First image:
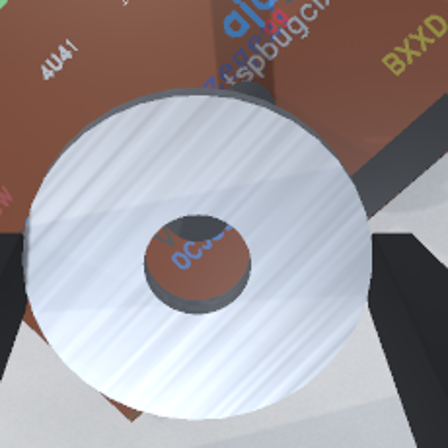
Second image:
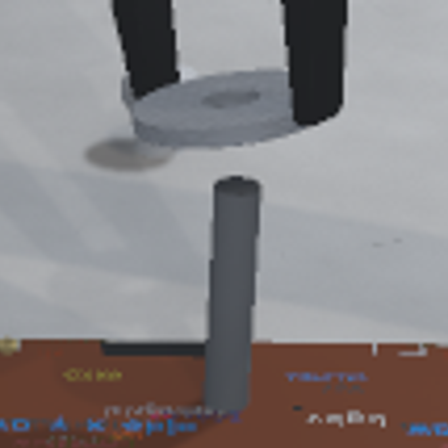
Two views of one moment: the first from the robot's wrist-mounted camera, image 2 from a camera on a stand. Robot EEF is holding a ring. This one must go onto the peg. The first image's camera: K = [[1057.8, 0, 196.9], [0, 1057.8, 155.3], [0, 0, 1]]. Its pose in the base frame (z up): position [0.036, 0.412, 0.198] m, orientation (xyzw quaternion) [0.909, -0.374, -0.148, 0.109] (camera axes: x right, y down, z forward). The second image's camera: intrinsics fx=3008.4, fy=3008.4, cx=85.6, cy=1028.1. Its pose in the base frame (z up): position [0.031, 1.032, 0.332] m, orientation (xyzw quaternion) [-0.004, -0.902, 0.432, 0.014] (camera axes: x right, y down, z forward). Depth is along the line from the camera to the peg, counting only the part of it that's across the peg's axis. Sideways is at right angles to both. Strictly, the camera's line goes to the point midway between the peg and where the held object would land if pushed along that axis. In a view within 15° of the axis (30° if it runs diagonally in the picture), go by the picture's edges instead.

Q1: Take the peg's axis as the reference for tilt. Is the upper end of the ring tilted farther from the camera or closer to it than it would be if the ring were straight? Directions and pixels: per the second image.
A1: farther
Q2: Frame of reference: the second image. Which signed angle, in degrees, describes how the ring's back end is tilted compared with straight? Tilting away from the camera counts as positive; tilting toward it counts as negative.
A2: +6.3°
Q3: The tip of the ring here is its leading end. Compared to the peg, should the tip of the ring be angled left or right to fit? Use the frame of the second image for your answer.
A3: Left.
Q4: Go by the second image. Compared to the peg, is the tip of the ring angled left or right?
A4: Right.
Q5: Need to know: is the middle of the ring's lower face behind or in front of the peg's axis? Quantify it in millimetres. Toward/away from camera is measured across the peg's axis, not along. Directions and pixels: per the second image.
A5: 2.5 mm behind
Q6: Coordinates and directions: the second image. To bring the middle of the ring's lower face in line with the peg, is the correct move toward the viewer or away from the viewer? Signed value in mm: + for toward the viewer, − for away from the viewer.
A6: 2.5
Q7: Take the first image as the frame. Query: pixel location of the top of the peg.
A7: (194,207)
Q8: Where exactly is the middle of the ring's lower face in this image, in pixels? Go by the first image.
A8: (197,252)
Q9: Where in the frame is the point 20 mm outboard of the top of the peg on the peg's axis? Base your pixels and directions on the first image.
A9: (164,264)
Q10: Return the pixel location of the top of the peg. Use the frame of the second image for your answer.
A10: (237,186)
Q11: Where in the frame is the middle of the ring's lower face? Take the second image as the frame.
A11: (232,118)
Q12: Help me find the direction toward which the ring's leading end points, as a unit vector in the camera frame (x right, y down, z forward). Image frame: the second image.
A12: [0.13, 0.84, 0.53]
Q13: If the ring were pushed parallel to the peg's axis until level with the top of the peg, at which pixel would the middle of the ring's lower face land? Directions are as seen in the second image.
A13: (229,181)
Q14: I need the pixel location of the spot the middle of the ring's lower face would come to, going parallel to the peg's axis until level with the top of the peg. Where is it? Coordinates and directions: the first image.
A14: (216,212)
